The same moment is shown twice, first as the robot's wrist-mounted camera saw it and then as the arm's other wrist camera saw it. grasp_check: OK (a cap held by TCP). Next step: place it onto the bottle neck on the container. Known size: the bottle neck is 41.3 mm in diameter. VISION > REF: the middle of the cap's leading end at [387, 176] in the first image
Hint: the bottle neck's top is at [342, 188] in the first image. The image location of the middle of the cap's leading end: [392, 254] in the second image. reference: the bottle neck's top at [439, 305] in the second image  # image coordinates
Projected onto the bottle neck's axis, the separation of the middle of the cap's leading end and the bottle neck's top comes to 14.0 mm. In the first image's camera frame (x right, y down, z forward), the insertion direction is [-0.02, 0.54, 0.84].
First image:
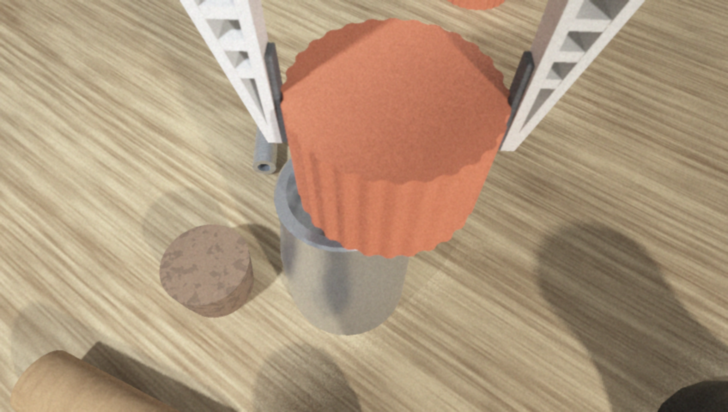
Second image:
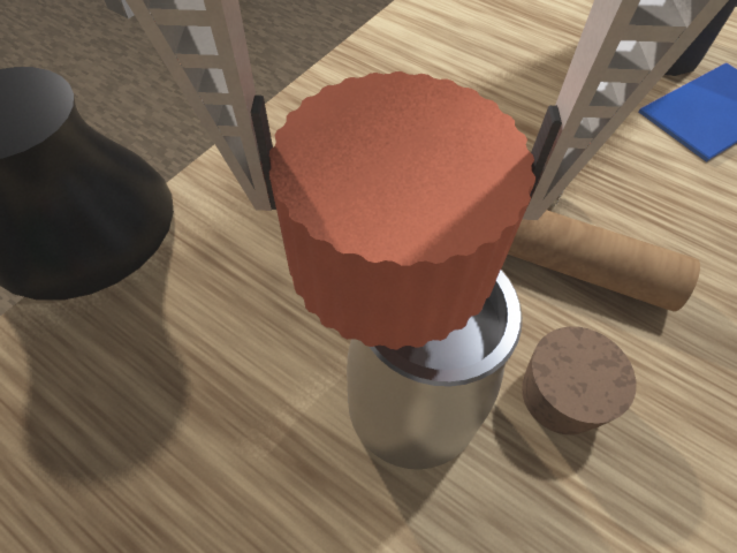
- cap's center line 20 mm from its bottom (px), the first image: [392, 126]
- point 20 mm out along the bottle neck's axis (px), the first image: [340, 145]
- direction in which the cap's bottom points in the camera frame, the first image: [-0.02, 0.54, 0.84]
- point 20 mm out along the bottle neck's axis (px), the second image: [451, 260]
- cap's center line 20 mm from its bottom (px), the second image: [397, 196]
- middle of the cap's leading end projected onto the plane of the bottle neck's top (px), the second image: [389, 286]
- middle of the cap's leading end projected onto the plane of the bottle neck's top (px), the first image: [384, 204]

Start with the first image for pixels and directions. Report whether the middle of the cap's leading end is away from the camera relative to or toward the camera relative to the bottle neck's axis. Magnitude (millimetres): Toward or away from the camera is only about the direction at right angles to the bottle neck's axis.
5.4 mm toward

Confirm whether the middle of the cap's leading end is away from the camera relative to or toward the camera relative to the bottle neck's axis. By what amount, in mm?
5.4 mm toward

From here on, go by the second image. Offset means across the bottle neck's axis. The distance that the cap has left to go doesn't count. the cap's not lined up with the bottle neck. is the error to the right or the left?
to the left

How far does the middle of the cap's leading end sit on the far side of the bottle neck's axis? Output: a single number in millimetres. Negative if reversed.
3.0
